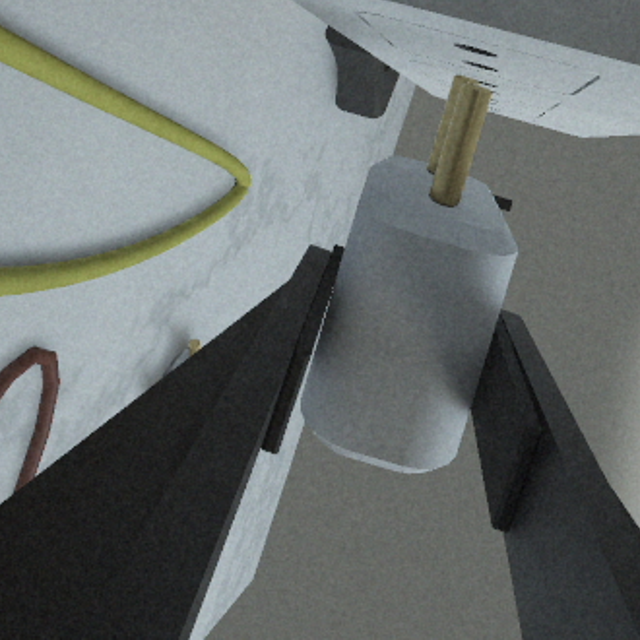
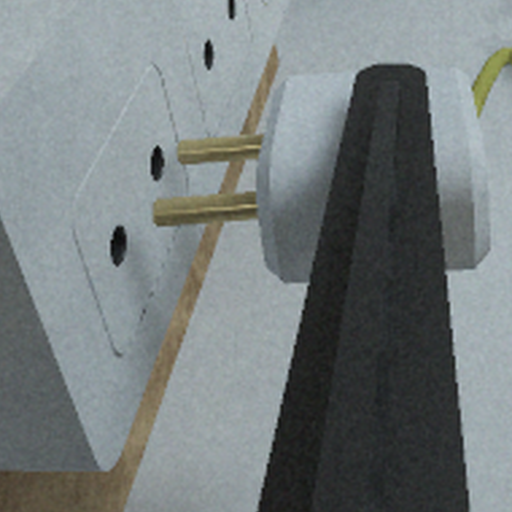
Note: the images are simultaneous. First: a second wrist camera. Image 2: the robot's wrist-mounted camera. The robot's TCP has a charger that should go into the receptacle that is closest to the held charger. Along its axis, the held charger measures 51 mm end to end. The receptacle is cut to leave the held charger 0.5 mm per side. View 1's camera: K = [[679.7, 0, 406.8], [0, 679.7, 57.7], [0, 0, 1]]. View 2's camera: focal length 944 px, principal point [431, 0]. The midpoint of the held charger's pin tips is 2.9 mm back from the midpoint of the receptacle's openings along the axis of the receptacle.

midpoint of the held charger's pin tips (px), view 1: [472, 81]
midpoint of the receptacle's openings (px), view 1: [478, 59]
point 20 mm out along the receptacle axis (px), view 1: [441, 192]
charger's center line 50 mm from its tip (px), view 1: [380, 387]
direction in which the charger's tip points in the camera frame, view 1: [0.28, -0.96, -0.04]
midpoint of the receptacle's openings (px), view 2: [139, 202]
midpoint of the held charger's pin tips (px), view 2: [167, 181]
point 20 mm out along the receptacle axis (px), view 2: [262, 200]
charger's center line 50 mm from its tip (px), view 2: [470, 158]
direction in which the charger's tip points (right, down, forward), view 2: [-1.00, 0.07, -0.03]
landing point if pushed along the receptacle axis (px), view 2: [150, 181]
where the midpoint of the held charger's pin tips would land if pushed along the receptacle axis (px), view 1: [477, 62]
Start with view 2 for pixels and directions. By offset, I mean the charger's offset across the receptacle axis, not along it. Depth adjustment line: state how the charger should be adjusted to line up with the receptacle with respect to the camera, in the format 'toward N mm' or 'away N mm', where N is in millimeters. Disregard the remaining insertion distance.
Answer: toward 4.3 mm
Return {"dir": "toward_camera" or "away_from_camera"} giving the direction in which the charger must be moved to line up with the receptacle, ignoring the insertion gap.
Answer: {"dir": "toward_camera"}
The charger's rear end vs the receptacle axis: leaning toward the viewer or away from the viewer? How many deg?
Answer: away, 6°
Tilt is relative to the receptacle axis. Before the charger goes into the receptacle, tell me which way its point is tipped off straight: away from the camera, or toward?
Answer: Toward
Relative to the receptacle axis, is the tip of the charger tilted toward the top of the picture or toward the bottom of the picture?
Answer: down
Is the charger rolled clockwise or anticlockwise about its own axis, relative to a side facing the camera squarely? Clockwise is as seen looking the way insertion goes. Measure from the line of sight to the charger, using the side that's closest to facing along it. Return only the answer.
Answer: anticlockwise
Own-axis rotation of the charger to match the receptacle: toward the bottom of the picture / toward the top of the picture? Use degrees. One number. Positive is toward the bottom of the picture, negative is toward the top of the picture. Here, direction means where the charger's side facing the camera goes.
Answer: 9
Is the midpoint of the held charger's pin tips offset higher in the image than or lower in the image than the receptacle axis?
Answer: higher
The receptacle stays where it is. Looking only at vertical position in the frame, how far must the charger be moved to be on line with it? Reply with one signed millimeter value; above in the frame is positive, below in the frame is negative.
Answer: -3.3 mm
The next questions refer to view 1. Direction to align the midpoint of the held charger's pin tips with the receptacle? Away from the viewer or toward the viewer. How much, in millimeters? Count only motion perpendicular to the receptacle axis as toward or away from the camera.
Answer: toward, 5.4 mm
